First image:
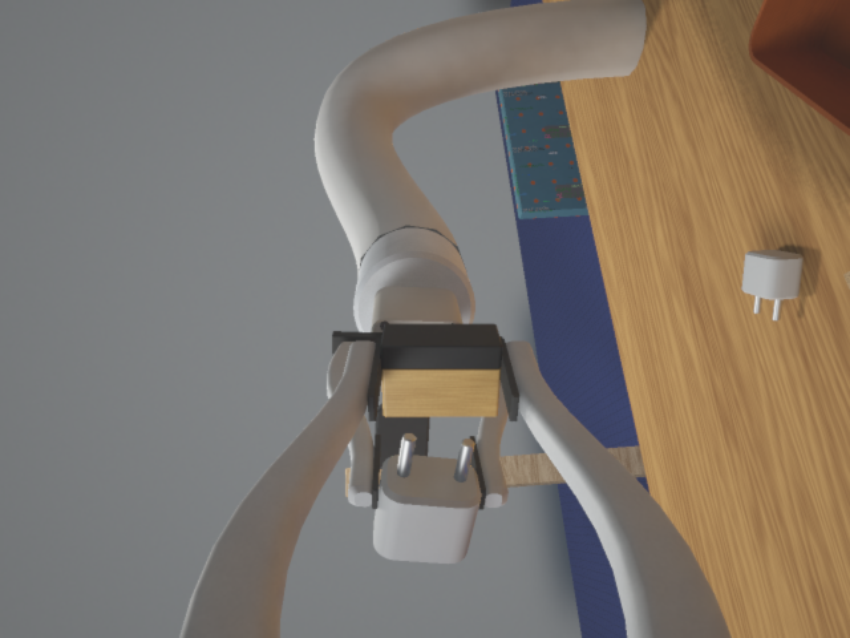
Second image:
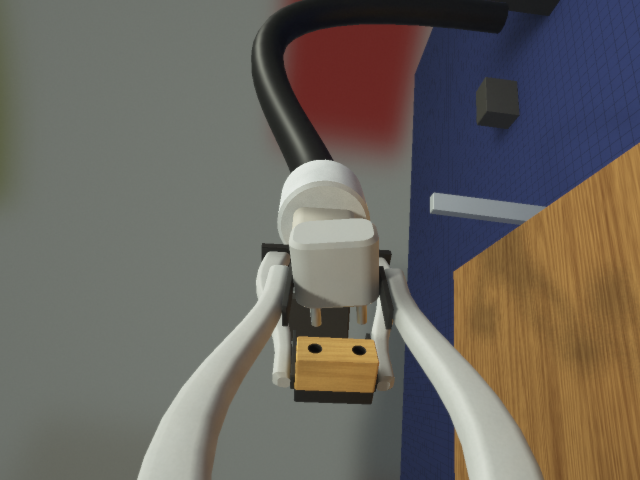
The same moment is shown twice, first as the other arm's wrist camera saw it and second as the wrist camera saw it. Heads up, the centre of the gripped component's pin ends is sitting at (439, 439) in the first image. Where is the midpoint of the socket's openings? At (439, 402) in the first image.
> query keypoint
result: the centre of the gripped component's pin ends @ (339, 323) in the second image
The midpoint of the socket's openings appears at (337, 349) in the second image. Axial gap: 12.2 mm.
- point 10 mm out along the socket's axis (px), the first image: (439, 429)
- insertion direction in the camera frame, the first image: [0.00, -0.91, -0.42]
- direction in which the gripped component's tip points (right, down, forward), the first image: [0.15, -0.90, -0.41]
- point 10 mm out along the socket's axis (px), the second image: (339, 330)
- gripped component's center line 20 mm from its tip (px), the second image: (336, 282)
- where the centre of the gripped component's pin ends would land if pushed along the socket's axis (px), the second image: (336, 346)
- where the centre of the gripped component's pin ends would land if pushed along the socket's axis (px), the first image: (439, 406)

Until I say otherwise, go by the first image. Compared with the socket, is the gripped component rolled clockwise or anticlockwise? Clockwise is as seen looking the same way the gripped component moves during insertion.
clockwise

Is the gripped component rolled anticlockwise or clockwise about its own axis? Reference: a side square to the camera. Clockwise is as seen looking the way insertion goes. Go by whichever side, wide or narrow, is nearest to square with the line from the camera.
clockwise

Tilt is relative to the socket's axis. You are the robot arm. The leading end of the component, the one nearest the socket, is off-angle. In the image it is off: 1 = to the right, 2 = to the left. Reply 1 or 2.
1

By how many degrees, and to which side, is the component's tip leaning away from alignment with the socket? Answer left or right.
9 degrees, right

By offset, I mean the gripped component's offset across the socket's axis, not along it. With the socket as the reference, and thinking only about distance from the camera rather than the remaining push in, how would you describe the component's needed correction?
Further from the camera

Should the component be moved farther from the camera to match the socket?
Yes

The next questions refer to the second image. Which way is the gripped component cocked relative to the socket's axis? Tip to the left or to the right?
right

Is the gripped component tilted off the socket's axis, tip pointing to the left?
no
